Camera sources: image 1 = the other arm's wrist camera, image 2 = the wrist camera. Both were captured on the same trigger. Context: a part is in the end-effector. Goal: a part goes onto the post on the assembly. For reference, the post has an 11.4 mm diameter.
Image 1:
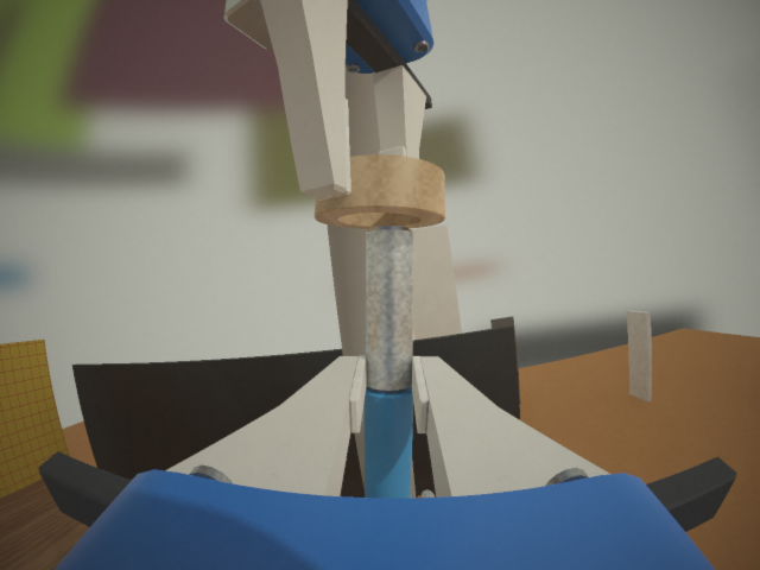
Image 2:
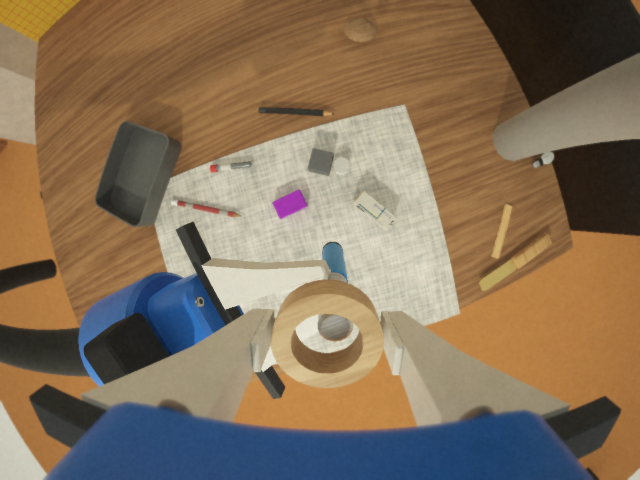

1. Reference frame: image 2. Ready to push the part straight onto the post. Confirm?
Yes. It's lined up and straight, so guide it straight on.
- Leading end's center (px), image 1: [379, 220]
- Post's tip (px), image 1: [389, 228]
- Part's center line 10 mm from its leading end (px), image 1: [380, 180]
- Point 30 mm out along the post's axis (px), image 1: [389, 116]
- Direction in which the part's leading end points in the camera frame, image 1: [-0.01, 1.00, 0.00]
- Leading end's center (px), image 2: [327, 326]
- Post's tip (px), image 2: [335, 328]
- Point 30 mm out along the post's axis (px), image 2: [337, 391]
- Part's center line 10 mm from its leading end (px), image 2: [327, 343]
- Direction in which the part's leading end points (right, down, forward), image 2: [0.03, -0.20, 0.98]
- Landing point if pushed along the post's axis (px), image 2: [327, 323]
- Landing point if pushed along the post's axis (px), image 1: [379, 227]
